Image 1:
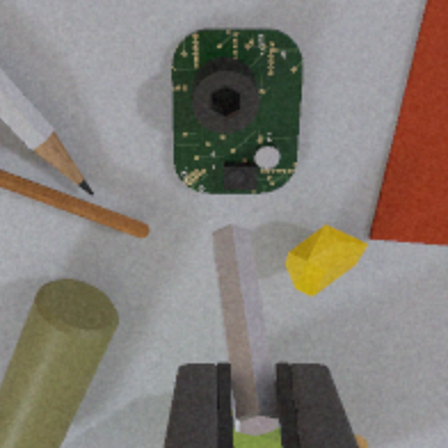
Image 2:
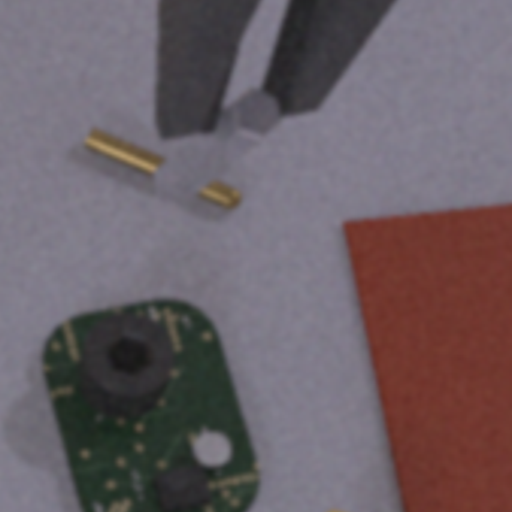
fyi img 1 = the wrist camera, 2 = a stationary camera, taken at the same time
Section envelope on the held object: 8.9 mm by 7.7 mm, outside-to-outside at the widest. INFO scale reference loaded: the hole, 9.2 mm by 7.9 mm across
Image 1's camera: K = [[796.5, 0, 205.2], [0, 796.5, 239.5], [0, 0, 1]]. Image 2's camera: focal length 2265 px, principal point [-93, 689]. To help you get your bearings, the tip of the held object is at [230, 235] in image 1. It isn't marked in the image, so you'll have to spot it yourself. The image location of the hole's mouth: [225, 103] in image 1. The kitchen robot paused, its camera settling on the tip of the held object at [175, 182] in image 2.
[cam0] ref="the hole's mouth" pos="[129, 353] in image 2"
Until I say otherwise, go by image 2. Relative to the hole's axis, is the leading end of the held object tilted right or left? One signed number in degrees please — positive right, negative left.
-13
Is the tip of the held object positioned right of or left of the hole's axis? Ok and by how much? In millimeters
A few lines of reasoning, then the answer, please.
Leading end at [175, 182], hole at [129, 353]
Gap along the axis ≈ 69.1 mm
Pushed straight in, it lands at [128, 357]
Its miss has a component of 0.0 px left
Scale that way ≈ 4.91 px/mm
Offset = 0.0 / 4.91 = 0.0 mm
Final answer: 0.0 mm
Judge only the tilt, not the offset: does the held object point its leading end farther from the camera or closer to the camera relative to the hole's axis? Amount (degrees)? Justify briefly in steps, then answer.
Leading end at [175, 182]
30 mm back along its center line: [229, 136]
If it were straight, that would be at [200, 86]
The difference has a component of 35.6 px closer to the camera
At about 5.37 px/mm, that's 35.6 / 5.37 = 6.6 mm
Its tail end leans asin(6.6 / 30) = 13° that way, so its leading end points farther from the camera
Final answer: Farther, 13 degrees
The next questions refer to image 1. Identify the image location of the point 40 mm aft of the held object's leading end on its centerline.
[255, 407]
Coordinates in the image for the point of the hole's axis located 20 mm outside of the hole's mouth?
[227, 132]
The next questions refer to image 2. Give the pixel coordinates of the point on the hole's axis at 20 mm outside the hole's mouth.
[141, 308]
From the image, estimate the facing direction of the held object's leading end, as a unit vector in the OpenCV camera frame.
[-0.18, 0.03, 0.98]
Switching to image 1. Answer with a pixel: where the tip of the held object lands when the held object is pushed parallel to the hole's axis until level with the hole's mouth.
[224, 105]
